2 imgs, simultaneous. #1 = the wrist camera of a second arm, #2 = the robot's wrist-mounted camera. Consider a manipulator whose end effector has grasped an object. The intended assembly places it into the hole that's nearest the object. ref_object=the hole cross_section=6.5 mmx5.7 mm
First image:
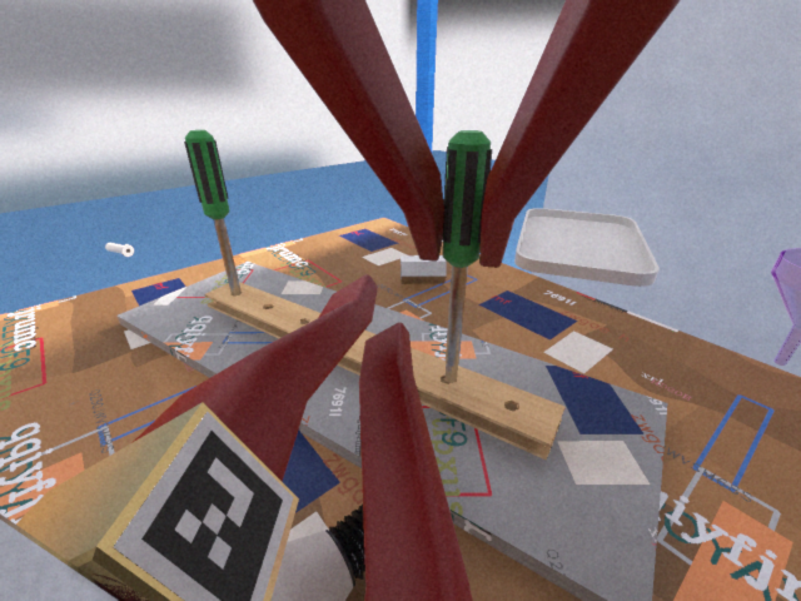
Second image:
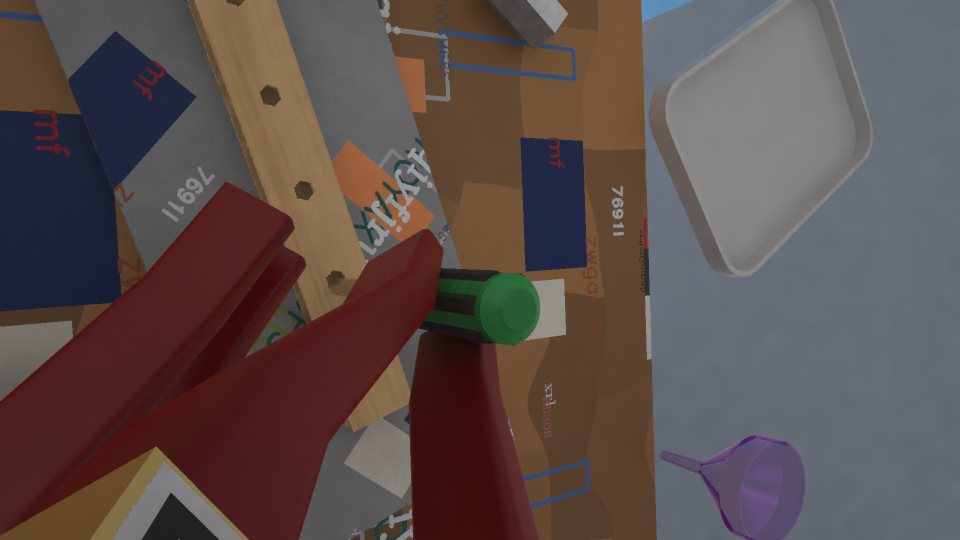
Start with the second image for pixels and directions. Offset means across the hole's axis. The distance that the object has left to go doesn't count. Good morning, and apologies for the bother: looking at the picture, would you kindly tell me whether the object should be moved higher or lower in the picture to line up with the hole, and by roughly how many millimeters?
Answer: Higher, by 1.9 mm
